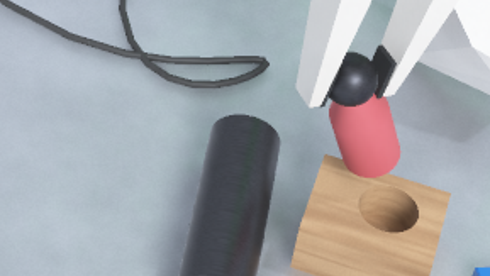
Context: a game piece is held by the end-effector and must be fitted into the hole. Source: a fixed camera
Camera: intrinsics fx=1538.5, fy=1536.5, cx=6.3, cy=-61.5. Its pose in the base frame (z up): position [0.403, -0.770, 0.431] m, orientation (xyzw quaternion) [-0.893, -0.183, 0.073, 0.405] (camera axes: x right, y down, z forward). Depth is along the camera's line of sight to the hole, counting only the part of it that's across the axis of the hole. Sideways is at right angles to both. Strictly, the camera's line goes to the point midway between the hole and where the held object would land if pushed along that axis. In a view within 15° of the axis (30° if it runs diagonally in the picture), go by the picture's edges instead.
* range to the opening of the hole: 54.3 cm

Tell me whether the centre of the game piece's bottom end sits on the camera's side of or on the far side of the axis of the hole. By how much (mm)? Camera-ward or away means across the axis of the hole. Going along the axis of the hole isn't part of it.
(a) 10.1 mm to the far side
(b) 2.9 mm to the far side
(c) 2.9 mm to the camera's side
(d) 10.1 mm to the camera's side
a

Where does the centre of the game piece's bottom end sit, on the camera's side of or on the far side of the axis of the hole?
far side

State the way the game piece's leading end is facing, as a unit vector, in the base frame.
[0.26, 0.26, -0.93]

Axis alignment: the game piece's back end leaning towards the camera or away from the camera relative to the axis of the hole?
towards

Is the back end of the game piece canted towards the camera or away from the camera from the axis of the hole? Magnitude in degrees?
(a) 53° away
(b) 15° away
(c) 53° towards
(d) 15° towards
d
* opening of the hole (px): (388, 208)

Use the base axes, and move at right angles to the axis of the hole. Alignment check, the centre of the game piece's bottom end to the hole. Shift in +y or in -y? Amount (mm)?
-y, 9.9 mm
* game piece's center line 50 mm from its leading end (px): (347, 72)

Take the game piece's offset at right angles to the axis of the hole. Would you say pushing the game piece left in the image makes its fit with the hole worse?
Yes

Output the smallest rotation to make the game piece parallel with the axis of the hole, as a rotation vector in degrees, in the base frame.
[-15, 15, 0]

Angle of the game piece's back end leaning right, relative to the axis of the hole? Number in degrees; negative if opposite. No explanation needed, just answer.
-15

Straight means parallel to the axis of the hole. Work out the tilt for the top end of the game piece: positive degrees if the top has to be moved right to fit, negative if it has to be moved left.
+15°
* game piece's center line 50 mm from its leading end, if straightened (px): (398, 49)
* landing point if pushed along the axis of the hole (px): (364, 178)
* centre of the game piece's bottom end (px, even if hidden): (371, 153)
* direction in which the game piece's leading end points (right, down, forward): [0.32, 0.61, 0.72]
